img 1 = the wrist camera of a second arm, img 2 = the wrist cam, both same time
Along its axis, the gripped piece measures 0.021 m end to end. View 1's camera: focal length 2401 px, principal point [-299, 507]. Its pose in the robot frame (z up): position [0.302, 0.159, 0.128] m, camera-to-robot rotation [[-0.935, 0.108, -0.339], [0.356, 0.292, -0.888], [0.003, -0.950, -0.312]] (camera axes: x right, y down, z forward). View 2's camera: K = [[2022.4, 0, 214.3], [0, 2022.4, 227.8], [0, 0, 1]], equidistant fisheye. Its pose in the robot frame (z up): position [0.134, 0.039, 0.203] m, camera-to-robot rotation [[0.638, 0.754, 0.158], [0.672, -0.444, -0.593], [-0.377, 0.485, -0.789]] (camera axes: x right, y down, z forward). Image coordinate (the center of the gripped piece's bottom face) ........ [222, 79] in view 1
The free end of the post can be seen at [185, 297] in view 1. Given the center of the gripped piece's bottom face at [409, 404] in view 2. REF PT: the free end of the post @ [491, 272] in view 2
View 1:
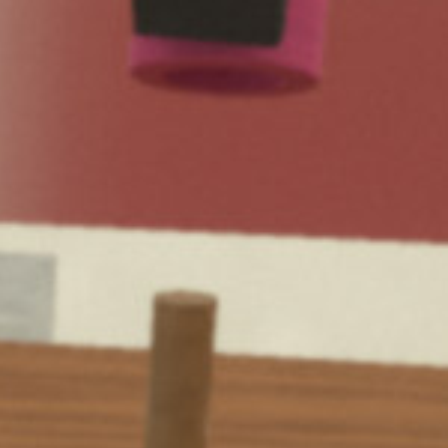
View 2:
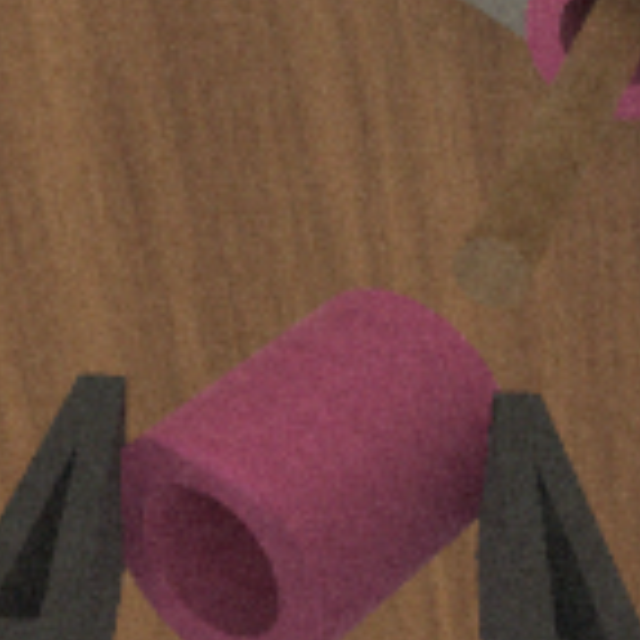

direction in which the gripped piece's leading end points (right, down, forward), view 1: [-0.09, 1.00, -0.01]

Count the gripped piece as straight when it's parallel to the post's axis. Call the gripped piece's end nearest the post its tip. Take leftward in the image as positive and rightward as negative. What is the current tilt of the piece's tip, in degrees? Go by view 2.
-17°

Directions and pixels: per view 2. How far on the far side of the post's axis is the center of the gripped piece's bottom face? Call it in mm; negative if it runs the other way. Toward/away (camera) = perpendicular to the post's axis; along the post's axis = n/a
-2

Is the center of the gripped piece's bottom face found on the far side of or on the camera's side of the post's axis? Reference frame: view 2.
camera's side
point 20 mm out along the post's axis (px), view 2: [414, 417]
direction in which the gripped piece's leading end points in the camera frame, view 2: [0.66, -0.43, 0.62]
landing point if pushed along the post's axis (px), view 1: [207, 299]
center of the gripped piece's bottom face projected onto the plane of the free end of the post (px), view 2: [493, 248]

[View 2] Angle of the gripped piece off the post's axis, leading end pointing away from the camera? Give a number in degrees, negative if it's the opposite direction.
-9
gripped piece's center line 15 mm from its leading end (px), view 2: [268, 516]
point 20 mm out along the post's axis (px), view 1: [199, 94]
